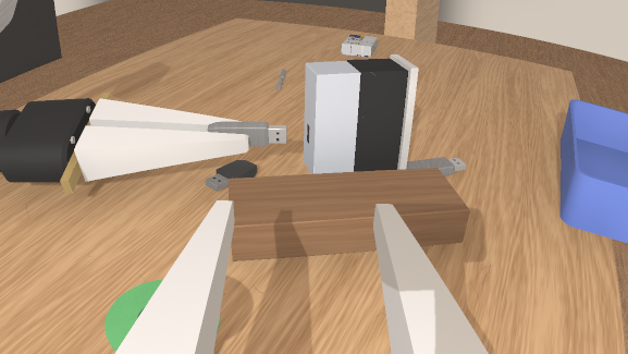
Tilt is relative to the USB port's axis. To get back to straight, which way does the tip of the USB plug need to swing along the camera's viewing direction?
Away from the camera
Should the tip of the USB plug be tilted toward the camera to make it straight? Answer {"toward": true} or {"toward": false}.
{"toward": false}
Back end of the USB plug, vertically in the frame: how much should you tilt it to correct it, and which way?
6°, down
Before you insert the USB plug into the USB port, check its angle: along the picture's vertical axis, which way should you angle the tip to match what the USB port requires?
Up
